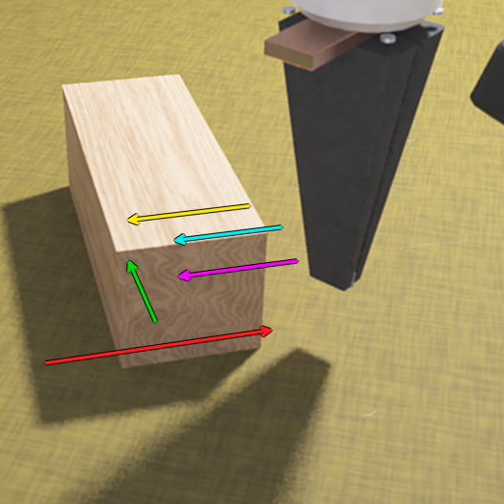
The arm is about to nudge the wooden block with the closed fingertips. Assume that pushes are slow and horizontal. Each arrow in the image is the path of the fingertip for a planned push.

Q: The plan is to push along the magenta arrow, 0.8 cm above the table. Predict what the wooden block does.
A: It slides, and turns clockwise by about 25° (seen from above).

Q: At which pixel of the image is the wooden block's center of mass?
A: [153, 205]

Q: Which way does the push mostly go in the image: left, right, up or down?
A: left

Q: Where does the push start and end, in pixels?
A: From [296, 261] to [180, 276]
